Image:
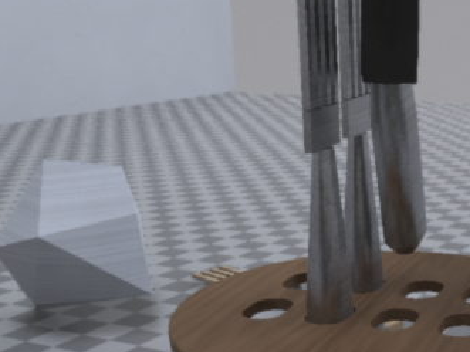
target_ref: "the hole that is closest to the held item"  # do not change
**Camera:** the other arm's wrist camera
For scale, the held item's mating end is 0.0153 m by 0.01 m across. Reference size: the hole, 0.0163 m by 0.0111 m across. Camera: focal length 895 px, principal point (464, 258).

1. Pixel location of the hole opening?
(421, 289)
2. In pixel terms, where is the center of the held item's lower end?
(407, 246)
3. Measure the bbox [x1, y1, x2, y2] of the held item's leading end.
[394, 238, 419, 255]
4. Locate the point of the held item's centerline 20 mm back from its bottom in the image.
(400, 183)
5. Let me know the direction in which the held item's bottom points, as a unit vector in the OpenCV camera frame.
[0.05, 0.85, 0.52]
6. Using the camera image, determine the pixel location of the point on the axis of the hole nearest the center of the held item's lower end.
(421, 250)
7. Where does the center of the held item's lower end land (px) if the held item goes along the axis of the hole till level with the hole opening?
(407, 285)
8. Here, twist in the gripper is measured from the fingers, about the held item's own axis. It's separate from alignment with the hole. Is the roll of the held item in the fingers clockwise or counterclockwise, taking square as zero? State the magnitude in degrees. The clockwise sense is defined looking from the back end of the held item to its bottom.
28° clockwise
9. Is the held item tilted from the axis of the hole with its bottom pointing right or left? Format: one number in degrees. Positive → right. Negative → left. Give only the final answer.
+4
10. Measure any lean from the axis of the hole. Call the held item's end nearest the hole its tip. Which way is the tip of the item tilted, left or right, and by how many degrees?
Right, 4 degrees
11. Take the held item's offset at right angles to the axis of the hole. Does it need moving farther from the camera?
No.
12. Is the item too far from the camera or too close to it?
Too far from the camera, by 4.0 mm.
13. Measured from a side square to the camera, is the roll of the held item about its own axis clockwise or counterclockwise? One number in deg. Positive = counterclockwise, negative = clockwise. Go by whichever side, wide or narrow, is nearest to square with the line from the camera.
-26
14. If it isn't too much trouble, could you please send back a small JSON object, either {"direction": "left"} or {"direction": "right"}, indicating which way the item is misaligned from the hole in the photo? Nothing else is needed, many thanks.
{"direction": "left"}
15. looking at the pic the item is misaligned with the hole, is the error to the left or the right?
to the left
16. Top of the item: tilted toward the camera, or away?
Toward
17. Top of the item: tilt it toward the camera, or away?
Away
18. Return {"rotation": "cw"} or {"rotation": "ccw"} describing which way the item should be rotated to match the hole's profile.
{"rotation": "ccw"}
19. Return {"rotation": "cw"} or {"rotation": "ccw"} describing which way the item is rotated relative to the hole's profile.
{"rotation": "cw"}
